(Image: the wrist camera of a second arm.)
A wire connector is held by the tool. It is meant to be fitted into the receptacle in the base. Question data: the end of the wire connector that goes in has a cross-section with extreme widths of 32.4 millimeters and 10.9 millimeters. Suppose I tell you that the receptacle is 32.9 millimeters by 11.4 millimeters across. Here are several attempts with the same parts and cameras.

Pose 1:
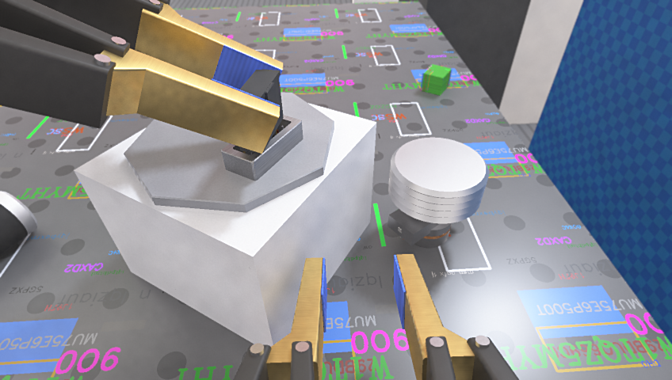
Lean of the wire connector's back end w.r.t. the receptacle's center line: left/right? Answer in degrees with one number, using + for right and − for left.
0
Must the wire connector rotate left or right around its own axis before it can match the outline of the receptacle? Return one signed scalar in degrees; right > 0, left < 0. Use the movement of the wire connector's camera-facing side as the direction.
-18
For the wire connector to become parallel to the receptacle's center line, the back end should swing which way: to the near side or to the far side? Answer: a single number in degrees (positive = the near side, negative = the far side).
0
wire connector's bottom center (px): [263, 133]
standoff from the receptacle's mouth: 0.8 mm

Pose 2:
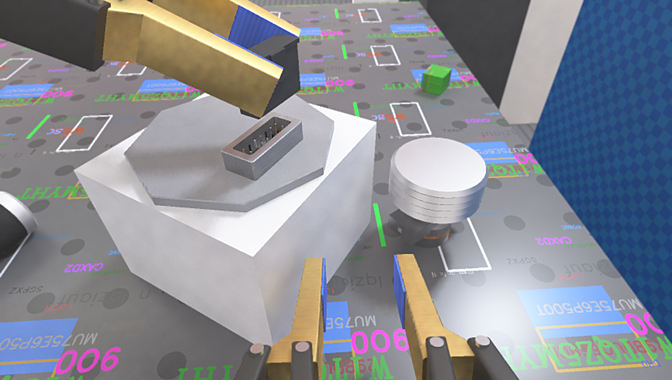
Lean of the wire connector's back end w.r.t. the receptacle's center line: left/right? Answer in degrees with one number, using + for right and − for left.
0
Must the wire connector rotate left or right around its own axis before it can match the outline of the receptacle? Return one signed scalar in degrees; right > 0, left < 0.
1
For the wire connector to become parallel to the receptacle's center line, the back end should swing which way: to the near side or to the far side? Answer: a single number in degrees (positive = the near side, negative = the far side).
0
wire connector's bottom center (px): [272, 101]
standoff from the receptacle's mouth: 16.4 mm

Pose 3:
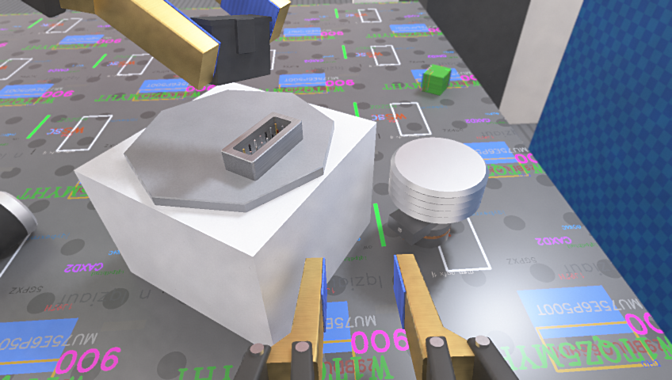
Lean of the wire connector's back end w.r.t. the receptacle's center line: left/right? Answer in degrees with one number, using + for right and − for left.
6
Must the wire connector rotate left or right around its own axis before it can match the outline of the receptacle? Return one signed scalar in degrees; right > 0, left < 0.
5
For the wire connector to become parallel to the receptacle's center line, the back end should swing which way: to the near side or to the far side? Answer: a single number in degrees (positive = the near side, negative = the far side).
12
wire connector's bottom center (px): [237, 77]
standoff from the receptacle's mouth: 28.3 mm
